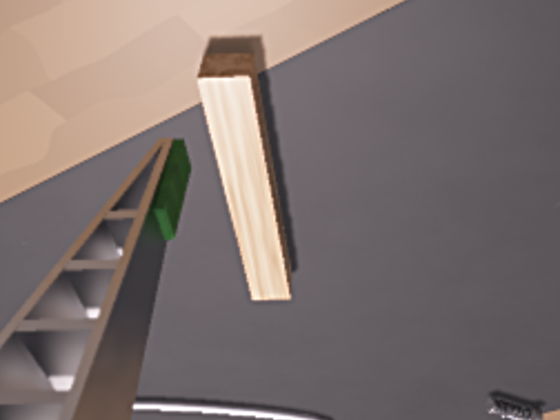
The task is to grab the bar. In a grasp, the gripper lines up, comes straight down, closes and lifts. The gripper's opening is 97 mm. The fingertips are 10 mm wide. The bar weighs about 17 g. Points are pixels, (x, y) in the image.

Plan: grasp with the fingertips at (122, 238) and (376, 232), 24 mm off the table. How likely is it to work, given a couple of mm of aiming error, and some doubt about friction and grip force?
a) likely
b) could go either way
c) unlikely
c
